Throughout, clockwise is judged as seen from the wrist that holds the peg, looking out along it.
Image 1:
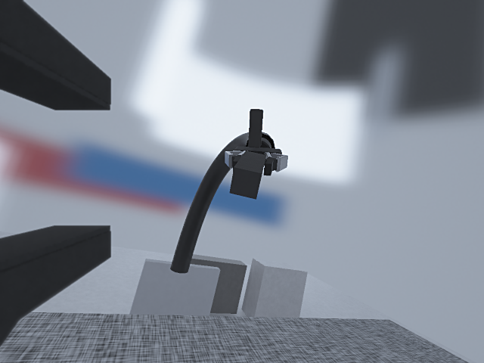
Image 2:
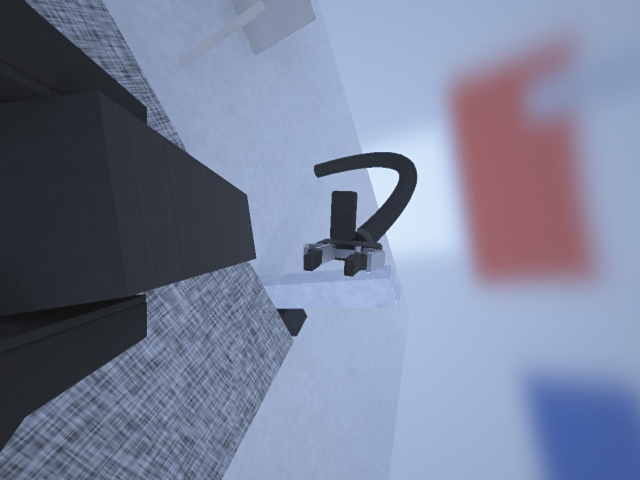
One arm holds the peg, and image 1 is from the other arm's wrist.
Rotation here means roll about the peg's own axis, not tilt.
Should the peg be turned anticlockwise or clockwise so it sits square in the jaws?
Clockwise
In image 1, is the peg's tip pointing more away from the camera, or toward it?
Toward
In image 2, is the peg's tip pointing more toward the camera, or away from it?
Away
